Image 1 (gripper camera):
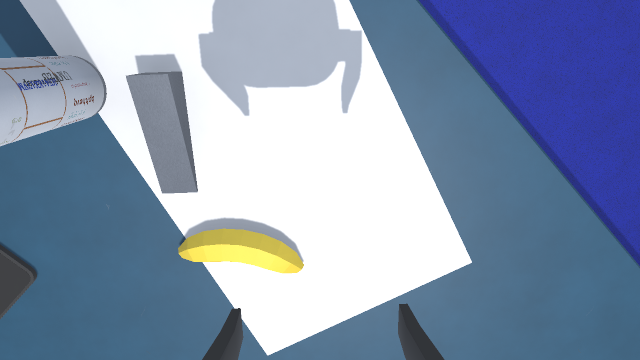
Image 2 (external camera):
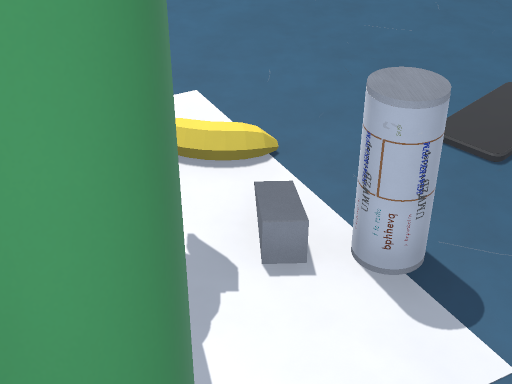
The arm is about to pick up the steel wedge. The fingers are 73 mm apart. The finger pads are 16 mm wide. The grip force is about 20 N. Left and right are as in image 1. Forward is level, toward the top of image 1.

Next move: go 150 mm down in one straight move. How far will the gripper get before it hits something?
All the way
